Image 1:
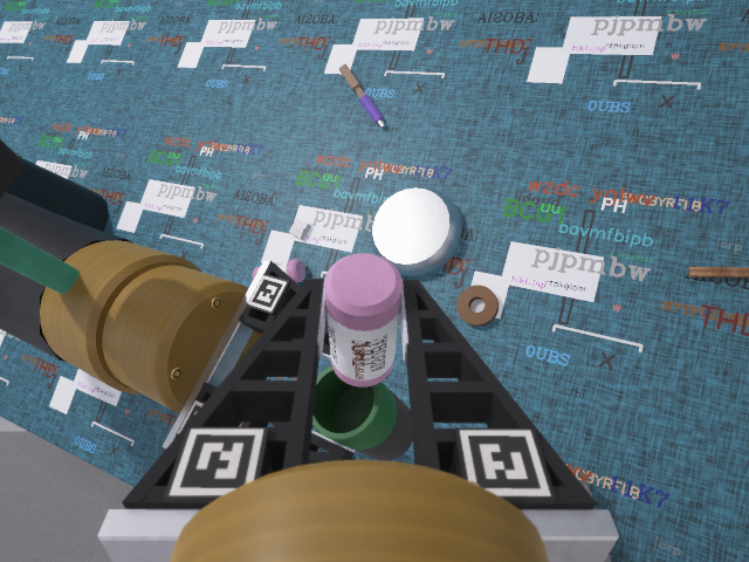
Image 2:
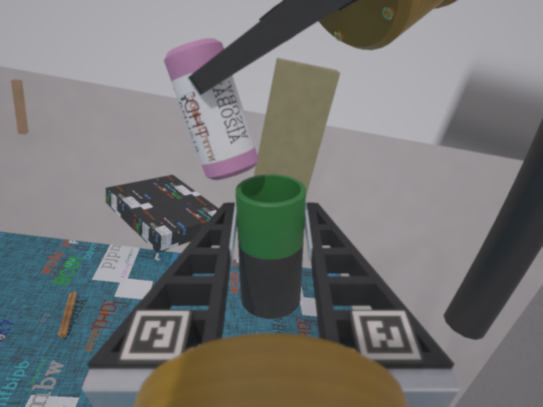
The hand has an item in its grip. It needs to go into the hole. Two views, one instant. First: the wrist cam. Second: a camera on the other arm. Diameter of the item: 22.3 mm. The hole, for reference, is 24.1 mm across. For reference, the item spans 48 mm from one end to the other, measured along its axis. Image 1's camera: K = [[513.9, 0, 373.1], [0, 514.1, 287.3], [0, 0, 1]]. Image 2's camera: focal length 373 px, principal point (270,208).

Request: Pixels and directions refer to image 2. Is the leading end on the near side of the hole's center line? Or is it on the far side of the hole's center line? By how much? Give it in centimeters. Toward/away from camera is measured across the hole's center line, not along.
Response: Far side, 0.42 cm
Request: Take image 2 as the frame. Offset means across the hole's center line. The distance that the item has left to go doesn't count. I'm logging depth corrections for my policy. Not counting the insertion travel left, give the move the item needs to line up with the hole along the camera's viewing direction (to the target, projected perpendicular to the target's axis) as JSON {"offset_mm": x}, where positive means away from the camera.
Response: {"offset_mm": -4.2}
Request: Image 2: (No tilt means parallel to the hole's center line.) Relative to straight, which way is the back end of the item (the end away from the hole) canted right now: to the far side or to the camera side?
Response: Far side
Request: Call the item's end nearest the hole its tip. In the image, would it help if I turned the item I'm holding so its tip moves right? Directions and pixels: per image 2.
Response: No
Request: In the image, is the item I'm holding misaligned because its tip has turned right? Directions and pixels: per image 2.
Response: Yes
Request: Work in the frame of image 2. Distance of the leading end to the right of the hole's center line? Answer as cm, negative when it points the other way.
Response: -1.46
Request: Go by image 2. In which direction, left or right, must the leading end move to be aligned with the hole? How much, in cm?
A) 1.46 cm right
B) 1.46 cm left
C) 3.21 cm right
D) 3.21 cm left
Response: A
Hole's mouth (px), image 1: (342,399)
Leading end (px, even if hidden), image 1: (362,360)
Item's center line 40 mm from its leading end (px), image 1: (363,296)
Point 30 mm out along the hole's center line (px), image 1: (309,377)
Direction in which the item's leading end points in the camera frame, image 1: [-0.02, 0.59, 0.81]
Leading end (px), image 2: (233,172)
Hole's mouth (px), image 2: (270,188)
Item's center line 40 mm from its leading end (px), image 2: (199,70)
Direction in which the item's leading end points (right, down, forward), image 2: [0.29, 0.91, 0.28]
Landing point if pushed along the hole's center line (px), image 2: (234,184)
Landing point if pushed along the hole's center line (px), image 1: (367,365)
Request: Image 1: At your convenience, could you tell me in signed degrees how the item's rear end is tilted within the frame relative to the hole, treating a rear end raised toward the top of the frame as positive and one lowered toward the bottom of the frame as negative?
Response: +10°
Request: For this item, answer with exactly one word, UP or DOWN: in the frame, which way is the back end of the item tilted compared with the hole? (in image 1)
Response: UP
